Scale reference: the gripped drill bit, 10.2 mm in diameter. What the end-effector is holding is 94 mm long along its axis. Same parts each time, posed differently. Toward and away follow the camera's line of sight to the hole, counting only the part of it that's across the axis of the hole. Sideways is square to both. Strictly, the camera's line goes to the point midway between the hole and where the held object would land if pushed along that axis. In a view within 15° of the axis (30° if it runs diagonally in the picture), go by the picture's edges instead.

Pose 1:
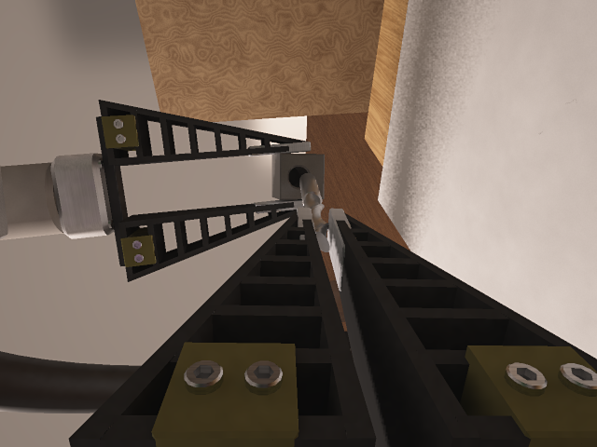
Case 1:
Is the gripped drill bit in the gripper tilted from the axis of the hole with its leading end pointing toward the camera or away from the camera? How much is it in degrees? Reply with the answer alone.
Away, 12.1°

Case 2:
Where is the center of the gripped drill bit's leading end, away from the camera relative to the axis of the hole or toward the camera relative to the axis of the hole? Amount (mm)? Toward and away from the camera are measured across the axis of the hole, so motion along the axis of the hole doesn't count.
Away, 4.4 mm

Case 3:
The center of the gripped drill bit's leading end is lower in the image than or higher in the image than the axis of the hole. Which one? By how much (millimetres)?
Lower, 1.7 mm

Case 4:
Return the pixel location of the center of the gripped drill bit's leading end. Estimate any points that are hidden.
(307, 180)

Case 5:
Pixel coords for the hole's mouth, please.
(299, 177)

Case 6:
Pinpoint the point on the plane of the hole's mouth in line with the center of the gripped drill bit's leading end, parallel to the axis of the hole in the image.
(305, 180)

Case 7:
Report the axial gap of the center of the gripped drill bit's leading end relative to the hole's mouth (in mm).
4.2 mm

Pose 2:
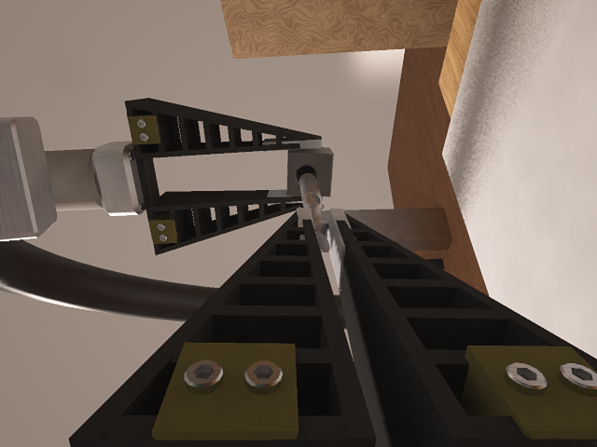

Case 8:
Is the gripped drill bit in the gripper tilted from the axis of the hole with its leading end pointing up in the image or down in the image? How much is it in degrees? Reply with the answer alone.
0.0°

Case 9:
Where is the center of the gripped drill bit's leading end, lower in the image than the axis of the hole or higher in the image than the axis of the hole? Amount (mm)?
0.0 mm

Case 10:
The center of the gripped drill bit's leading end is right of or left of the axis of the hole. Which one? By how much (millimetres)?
0.0 mm

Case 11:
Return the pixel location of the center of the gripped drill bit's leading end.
(307, 180)

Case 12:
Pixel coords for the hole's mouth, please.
(306, 175)

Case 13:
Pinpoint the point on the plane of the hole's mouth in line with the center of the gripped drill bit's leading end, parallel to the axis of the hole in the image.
(306, 175)

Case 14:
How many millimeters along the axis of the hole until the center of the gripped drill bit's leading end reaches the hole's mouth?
Can't tell exactly from nearly end-on: probably 0 to 25 mm. A side view would settle it.

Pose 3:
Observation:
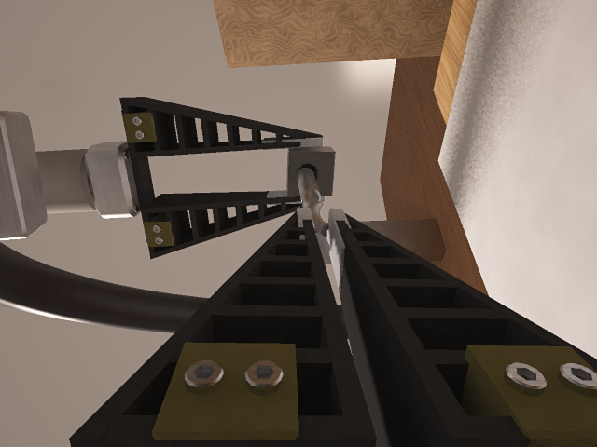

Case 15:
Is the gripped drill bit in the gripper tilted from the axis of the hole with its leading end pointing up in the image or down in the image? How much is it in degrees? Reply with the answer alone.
Up, 4.5°

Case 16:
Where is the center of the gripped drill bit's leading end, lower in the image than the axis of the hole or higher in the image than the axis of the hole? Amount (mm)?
Higher, 0.9 mm

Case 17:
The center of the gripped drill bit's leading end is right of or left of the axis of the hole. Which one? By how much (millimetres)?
Left, 1.9 mm

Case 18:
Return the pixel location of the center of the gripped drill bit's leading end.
(305, 175)

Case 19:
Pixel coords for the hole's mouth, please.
(307, 174)

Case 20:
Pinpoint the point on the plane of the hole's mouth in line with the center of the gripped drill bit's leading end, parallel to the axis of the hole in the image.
(304, 173)

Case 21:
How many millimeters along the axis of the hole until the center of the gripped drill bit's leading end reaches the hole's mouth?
Can't tell exactly from nearly end-on: probably 0 to 18 mm. A side view would settle it.

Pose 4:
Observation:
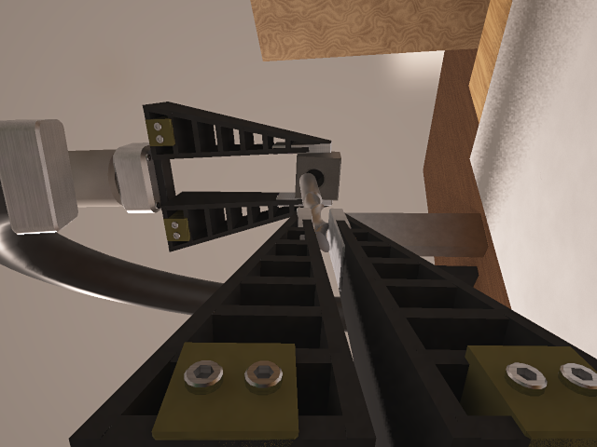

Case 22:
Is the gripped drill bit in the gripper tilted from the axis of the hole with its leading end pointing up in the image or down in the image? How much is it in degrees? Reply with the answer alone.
Up, 0.1°

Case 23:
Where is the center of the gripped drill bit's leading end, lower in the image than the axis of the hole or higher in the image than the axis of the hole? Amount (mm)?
Higher, 3.1 mm

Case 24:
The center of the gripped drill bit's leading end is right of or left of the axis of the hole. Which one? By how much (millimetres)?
Left, 3.9 mm

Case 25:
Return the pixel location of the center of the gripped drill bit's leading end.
(307, 180)

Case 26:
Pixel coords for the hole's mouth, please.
(314, 179)

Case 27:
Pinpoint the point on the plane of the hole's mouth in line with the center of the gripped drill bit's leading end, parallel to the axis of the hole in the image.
(308, 174)

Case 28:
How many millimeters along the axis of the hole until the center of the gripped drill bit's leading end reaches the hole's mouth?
Can't tell exactly from nearly end-on: probably 2 to 29 mm. A side view would settle it.

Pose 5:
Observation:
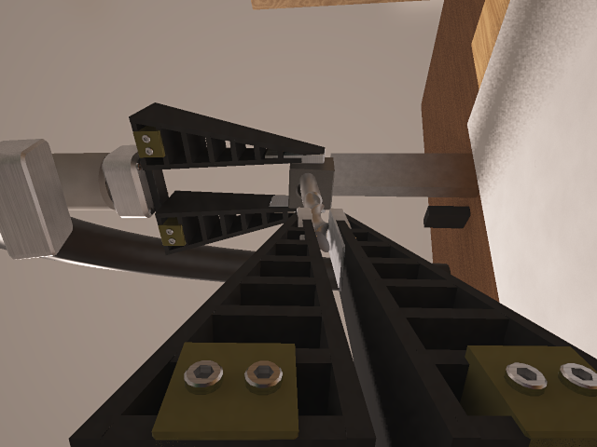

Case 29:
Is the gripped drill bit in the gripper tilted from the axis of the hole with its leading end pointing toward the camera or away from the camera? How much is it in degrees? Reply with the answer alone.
Away, 9.5°

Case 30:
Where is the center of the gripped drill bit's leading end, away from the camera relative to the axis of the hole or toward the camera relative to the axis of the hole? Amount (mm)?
Toward, 11.8 mm

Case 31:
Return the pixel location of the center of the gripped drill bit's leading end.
(307, 180)

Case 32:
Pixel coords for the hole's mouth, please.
(307, 190)

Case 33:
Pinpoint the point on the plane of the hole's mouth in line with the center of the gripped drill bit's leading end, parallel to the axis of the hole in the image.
(307, 173)

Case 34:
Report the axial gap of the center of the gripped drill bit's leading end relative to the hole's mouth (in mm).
10.8 mm

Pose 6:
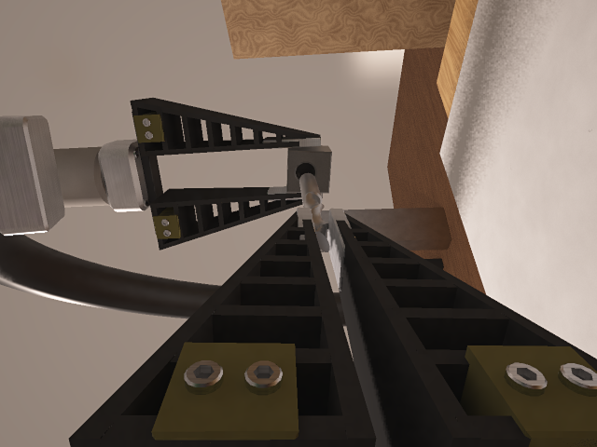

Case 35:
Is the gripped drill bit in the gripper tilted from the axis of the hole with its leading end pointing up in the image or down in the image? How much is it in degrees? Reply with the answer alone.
0.0°

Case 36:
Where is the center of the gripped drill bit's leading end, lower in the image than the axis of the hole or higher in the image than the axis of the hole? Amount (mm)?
Higher, 0.2 mm

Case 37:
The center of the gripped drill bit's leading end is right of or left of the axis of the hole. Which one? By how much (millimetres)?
0.0 mm

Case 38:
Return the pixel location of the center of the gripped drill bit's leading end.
(307, 180)

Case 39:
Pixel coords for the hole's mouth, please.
(305, 172)

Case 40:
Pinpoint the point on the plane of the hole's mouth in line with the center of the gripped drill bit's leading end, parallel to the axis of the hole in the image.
(305, 172)

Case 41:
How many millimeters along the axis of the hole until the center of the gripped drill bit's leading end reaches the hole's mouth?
Can't tell exactly from nearly end-on: probably 8 to 35 mm. A side view would settle it.

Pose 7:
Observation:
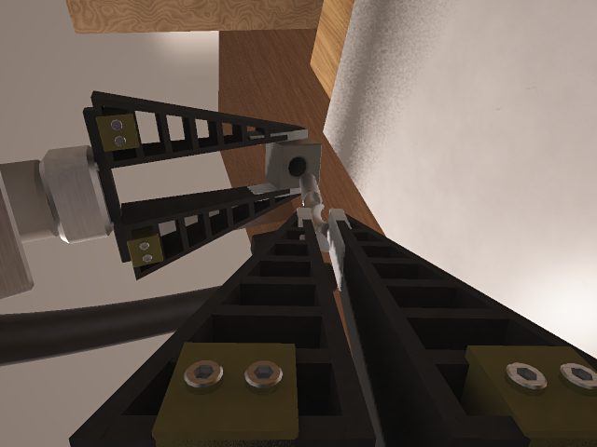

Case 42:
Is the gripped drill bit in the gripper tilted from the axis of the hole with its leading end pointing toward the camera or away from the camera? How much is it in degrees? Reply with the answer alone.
Away, 23.6°

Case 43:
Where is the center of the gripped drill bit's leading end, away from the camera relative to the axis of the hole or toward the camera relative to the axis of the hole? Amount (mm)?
Away, 2.7 mm

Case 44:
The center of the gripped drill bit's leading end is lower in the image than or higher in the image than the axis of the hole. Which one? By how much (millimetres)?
Lower, 4.5 mm

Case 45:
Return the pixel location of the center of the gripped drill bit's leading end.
(307, 180)

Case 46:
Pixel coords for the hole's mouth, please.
(298, 167)

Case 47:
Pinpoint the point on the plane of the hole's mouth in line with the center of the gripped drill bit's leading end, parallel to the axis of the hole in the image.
(298, 175)

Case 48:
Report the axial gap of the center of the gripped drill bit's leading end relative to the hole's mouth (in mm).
12.5 mm

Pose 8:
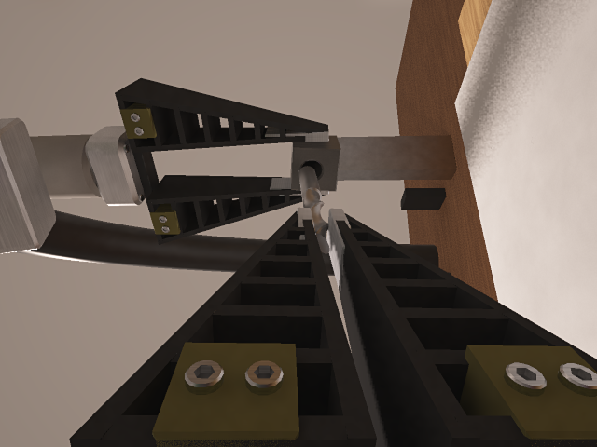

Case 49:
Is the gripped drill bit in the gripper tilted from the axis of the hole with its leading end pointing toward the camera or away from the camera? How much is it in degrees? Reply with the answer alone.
Away, 8.1°

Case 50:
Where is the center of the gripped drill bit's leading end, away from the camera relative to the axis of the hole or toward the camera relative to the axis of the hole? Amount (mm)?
Away, 0.1 mm

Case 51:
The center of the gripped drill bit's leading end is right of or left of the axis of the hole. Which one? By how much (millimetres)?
Left, 2.9 mm

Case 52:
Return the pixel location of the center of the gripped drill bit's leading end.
(307, 173)

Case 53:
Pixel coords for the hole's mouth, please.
(311, 171)

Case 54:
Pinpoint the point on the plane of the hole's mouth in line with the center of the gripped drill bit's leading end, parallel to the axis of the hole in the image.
(306, 171)

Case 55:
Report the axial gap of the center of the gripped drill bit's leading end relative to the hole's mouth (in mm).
2.6 mm
